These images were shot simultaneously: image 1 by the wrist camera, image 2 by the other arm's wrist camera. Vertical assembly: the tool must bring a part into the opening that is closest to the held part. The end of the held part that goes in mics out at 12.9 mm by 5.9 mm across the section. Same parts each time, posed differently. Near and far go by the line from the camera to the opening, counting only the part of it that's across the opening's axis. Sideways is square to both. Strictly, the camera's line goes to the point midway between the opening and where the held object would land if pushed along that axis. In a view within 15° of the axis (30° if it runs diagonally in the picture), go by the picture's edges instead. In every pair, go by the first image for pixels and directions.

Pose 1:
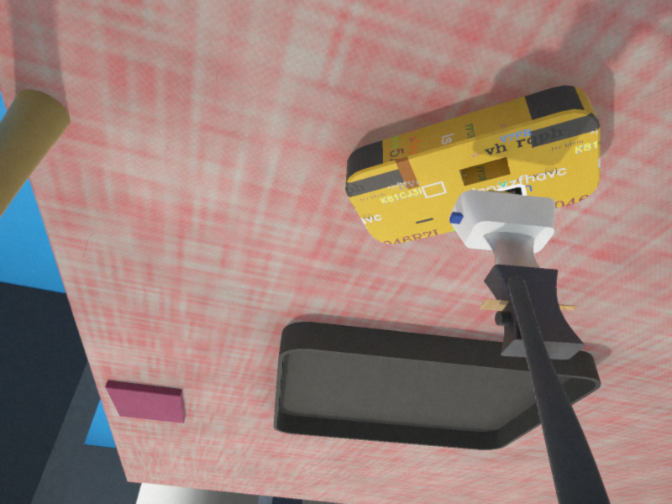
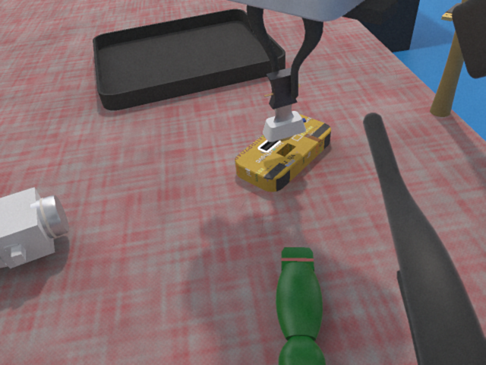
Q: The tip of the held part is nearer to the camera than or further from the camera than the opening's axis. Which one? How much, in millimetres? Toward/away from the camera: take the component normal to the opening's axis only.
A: 0.1 mm nearer
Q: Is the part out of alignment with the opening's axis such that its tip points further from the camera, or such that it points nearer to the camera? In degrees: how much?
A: 0°
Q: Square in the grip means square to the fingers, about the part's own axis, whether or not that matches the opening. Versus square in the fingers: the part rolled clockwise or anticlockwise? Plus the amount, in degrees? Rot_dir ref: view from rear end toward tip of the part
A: 30° clockwise
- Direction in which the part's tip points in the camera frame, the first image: [-0.01, -0.79, 0.62]
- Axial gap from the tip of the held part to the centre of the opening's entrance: 10.0 mm

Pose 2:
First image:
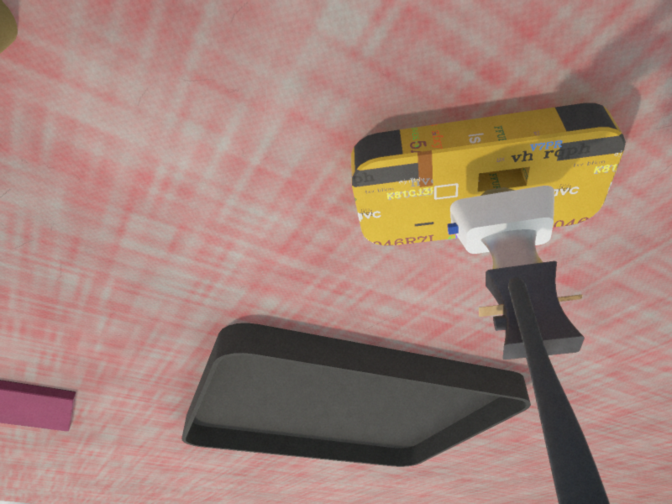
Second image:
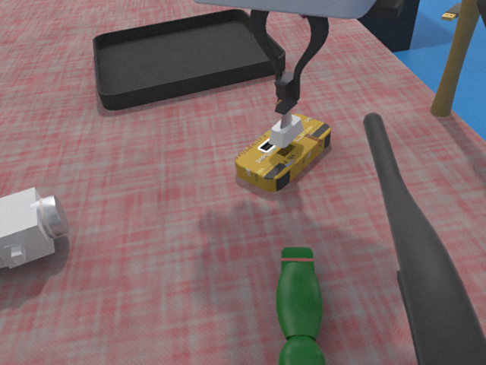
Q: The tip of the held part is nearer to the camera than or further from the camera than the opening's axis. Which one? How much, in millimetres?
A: 0.9 mm further
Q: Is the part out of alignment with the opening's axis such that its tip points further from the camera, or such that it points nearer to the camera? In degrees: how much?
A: 0°
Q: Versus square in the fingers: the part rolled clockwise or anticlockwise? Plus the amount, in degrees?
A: 9° clockwise
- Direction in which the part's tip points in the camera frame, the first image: [-0.01, -0.79, 0.62]
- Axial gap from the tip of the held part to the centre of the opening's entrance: 2.8 mm

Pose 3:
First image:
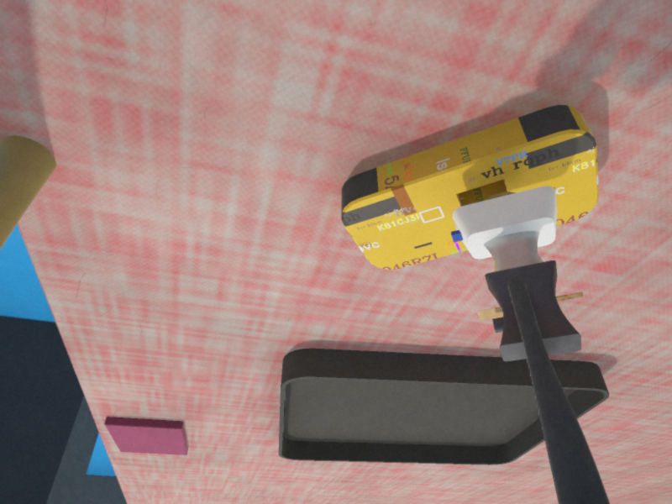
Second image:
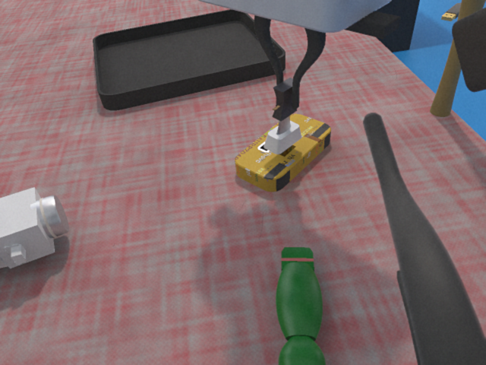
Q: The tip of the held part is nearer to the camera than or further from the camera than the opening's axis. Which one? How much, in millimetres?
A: 0.2 mm nearer
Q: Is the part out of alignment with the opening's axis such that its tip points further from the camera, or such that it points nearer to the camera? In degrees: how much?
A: 3° further
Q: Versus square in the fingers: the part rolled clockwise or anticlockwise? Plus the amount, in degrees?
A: 0°
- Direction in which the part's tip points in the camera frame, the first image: [0.04, -0.76, 0.65]
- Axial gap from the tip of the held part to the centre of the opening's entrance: 2.8 mm

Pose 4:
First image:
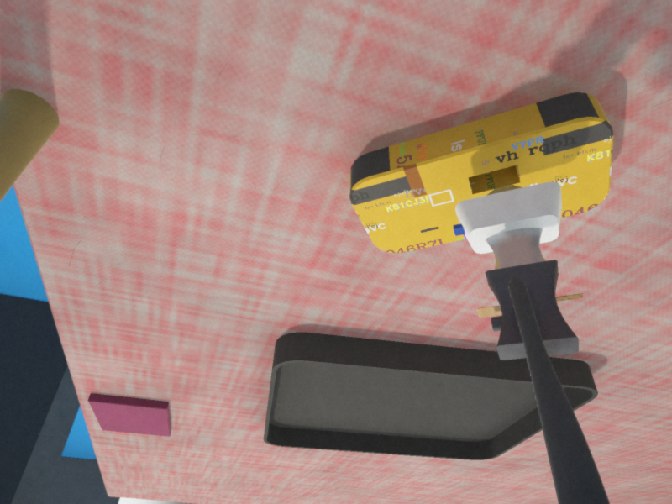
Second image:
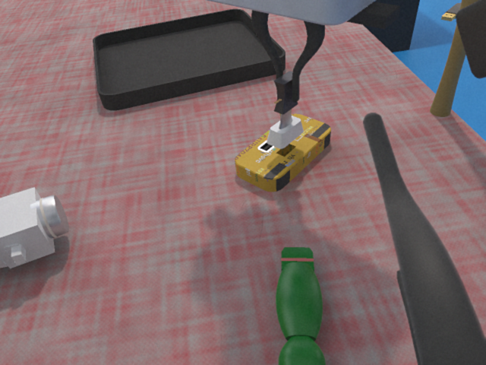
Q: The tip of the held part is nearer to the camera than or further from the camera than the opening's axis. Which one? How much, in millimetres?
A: 0.5 mm nearer
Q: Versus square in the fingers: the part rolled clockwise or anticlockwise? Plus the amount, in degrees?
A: 0°
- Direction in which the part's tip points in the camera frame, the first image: [0.06, -0.80, 0.60]
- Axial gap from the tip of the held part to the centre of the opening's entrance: 5.3 mm
